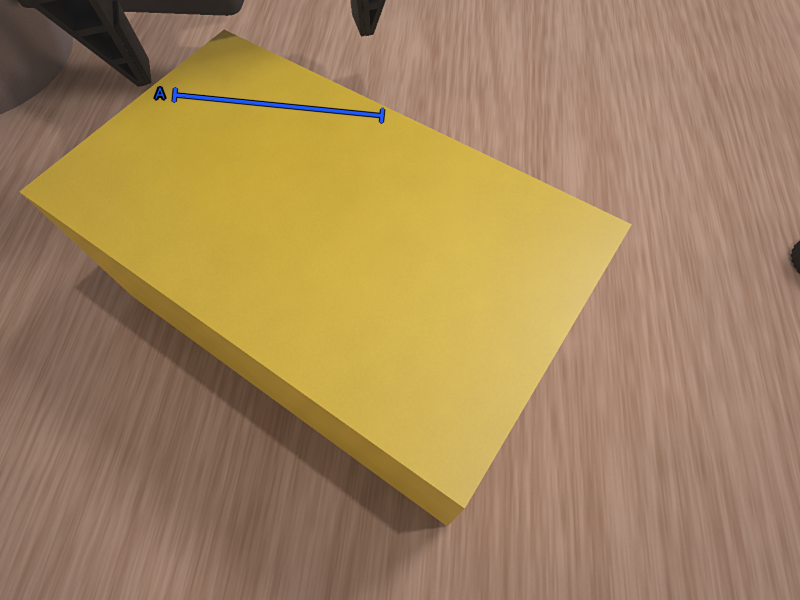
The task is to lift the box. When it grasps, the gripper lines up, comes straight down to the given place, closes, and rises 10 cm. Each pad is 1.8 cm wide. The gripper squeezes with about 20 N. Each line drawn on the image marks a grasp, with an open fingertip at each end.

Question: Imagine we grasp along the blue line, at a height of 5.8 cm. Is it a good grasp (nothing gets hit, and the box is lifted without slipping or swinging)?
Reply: No
